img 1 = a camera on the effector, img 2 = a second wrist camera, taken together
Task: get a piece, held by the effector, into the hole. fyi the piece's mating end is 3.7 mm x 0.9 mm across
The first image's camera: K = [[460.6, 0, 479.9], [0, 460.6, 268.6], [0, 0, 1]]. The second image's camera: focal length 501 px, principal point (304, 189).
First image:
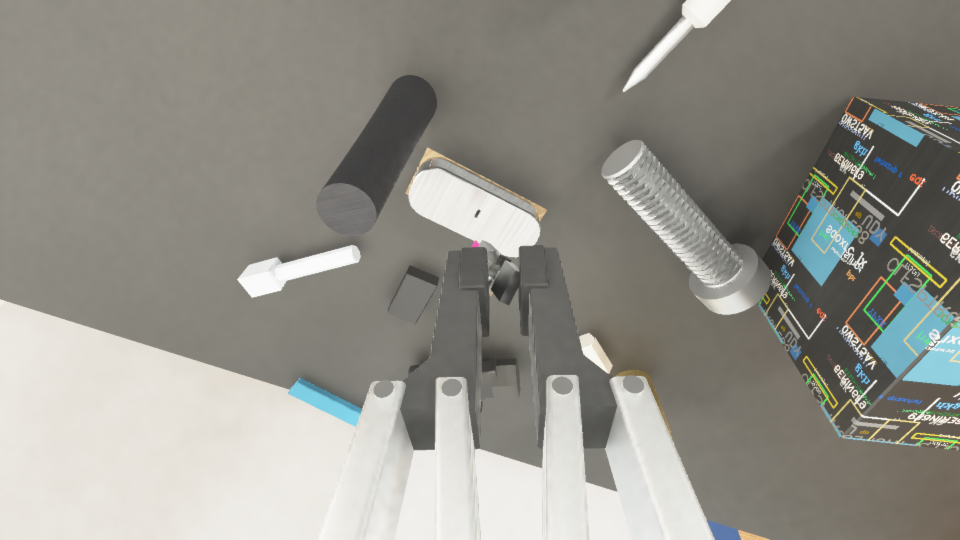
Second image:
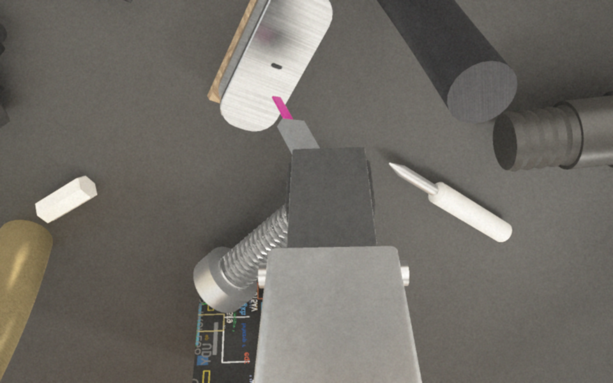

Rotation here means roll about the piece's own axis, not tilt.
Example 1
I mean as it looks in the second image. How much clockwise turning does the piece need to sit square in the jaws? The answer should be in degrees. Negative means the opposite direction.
-29.3

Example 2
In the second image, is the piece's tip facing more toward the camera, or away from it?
Away

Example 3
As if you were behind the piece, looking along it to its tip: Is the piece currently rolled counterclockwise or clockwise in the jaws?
Clockwise

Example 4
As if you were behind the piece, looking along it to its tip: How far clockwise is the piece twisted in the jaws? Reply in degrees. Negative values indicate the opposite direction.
29.3

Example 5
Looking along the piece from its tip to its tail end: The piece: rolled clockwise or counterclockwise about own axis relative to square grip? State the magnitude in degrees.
Counterclockwise, 29.3 deg
